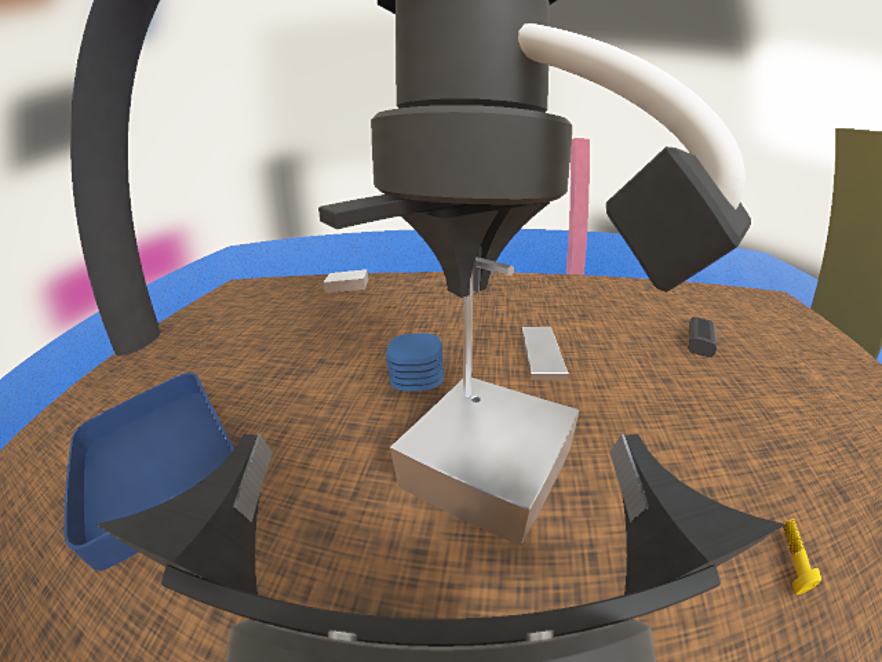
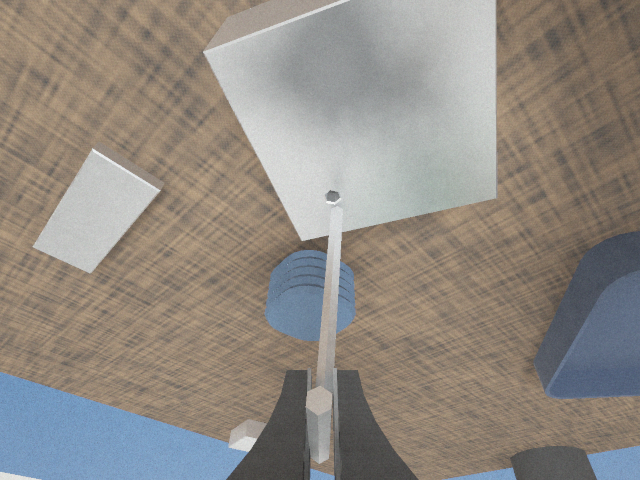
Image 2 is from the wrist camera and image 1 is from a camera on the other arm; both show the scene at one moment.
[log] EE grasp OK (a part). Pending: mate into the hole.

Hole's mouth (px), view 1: (476, 399)
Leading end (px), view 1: (466, 395)
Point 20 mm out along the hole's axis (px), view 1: (476, 368)
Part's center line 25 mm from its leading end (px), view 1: (467, 355)
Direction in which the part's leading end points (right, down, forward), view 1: [0.02, 0.91, 0.41]
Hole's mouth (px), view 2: (332, 197)
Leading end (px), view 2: (337, 210)
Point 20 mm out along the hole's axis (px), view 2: (332, 239)
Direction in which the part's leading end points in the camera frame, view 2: [0.08, -0.72, 0.69]
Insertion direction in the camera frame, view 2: [0.02, -0.71, 0.70]
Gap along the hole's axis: 0.3 mm
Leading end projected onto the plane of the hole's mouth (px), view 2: (337, 210)
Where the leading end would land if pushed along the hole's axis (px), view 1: (466, 395)
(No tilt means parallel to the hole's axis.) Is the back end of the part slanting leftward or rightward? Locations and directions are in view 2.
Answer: It slants leftward.
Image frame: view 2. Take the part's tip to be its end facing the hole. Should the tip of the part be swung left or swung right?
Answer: It should be swung left.
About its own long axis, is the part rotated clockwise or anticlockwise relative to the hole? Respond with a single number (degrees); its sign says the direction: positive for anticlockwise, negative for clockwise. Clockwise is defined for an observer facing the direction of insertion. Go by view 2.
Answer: -18
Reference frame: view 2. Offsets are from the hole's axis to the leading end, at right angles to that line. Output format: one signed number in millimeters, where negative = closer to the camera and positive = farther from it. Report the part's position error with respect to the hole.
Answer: 5.7
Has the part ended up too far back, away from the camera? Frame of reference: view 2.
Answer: Yes
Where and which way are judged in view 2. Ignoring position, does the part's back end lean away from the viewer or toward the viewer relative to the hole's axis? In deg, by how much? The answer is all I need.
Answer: 1 degree away
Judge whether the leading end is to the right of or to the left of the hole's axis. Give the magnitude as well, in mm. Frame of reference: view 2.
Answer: 1.6 mm right
